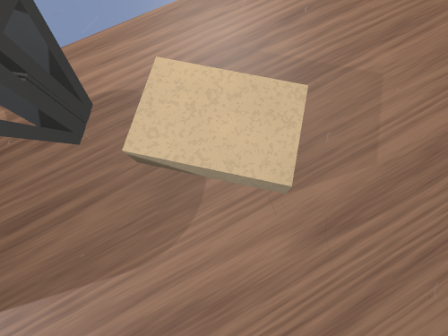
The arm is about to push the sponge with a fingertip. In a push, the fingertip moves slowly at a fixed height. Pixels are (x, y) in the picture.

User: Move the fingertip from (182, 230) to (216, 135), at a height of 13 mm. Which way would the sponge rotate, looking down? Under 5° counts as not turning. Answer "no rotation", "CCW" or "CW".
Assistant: no rotation
